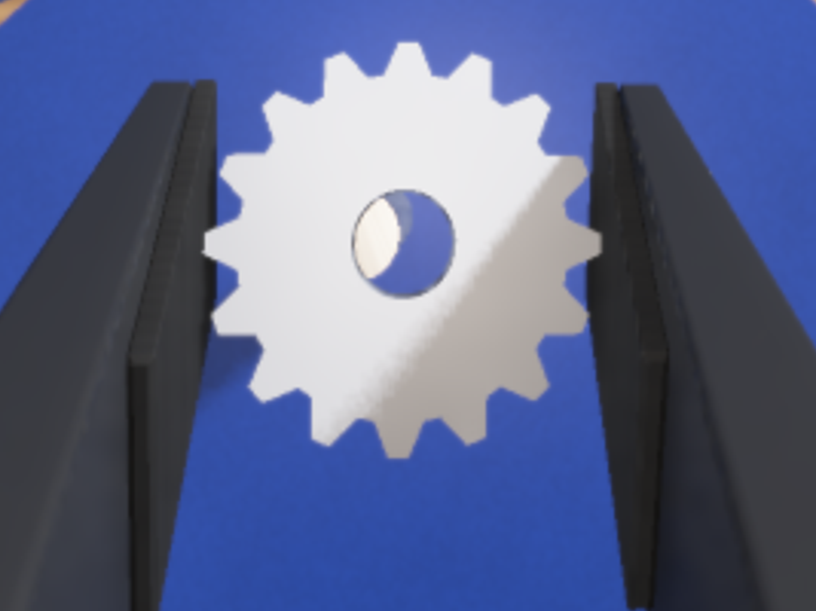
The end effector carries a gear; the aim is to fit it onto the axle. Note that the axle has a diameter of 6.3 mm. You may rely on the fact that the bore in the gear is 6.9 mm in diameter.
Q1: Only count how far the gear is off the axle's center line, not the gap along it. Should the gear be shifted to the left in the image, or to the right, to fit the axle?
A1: It should be shifted to the left.
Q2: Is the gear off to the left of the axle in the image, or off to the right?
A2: It's off to the right.
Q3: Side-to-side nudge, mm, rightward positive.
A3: -4 mm
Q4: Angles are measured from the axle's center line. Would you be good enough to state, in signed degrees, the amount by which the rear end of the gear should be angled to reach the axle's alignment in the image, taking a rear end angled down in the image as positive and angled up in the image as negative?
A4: +2°
